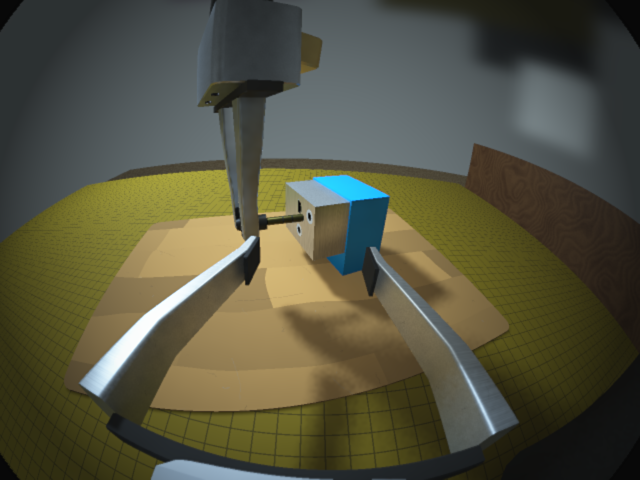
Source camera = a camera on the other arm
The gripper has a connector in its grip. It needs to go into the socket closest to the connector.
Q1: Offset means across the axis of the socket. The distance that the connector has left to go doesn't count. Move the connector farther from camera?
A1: Yes

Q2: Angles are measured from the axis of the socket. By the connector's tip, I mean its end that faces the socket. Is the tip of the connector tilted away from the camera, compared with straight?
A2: No

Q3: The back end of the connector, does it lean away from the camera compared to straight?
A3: Yes

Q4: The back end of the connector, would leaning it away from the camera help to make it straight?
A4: No

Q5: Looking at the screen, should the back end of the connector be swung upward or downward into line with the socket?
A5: downward

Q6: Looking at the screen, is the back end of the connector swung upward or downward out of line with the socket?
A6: upward
